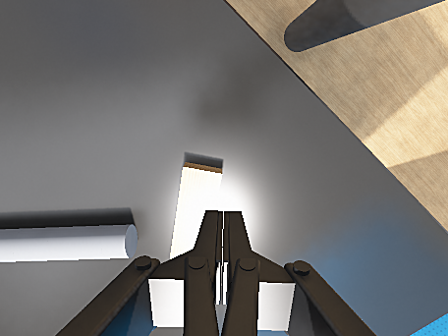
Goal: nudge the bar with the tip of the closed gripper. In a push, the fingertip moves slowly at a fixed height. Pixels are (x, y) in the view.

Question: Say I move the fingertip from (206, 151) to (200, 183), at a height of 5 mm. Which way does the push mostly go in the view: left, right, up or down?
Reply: down

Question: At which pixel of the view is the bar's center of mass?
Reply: (194, 218)

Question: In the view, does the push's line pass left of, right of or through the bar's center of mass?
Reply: Through it

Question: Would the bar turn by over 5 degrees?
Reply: No.
